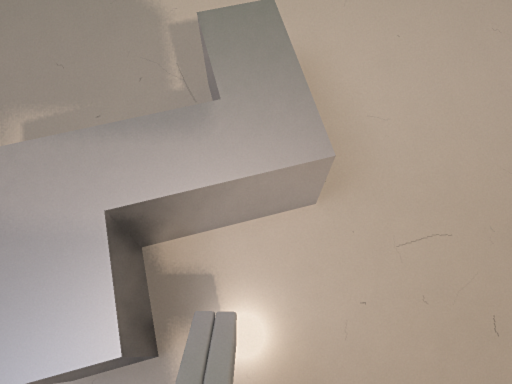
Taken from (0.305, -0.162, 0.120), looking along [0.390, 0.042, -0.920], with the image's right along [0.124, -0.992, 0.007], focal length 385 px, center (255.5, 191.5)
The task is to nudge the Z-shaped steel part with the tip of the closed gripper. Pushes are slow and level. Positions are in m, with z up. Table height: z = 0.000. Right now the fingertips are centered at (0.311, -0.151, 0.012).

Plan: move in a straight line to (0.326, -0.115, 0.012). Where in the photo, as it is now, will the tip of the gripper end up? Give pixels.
(98, 255)

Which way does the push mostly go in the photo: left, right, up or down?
left

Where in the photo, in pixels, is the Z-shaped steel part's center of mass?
(178, 179)

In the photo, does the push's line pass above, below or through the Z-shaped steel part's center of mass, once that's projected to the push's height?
Below it

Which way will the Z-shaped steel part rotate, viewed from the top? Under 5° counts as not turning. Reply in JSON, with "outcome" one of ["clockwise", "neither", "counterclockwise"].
{"outcome": "clockwise"}
